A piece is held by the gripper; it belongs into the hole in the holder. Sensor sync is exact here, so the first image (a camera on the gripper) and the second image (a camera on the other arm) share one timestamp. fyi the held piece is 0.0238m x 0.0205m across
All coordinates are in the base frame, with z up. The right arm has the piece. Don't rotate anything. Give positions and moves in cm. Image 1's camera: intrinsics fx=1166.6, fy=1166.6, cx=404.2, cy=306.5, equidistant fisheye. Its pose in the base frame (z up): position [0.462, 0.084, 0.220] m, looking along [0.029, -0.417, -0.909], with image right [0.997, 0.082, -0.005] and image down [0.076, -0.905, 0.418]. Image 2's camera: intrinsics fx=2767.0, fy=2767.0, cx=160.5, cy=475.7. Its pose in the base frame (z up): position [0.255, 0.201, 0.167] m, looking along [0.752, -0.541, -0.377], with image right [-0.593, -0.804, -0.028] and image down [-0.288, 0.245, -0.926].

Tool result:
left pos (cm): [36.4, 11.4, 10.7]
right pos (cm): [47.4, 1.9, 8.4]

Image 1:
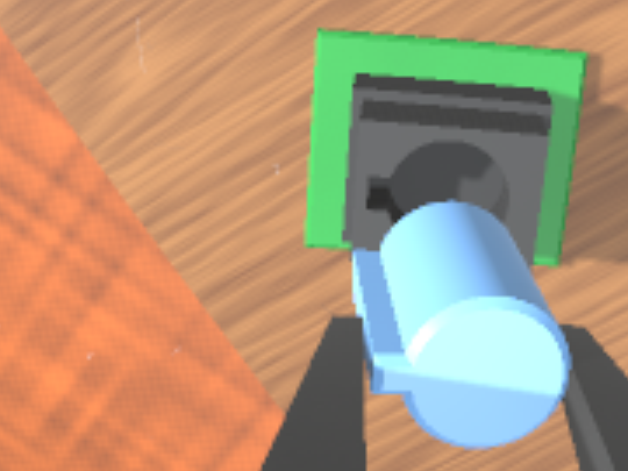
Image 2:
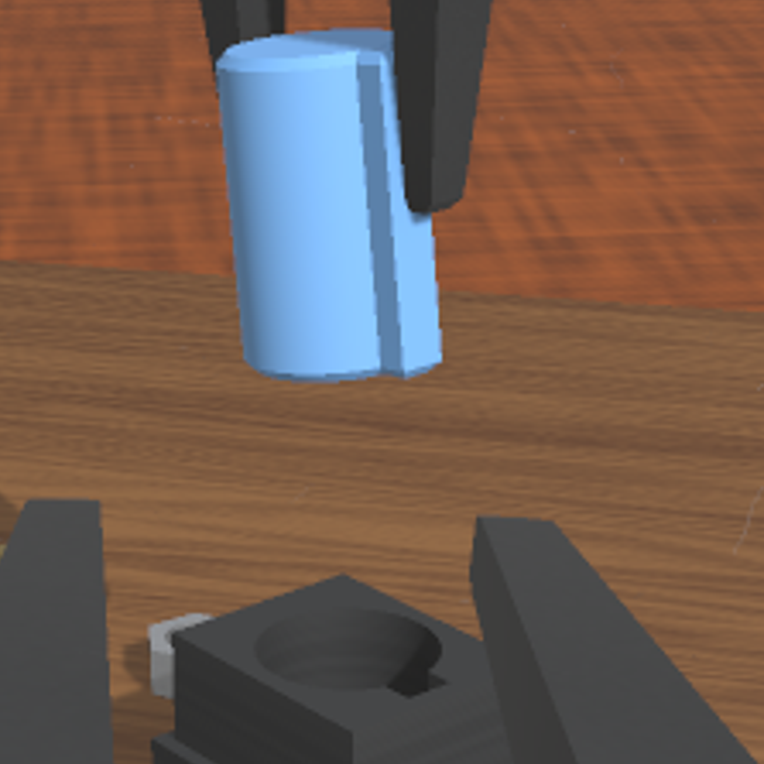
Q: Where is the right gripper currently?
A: [47.4, 1.9, 8.4]
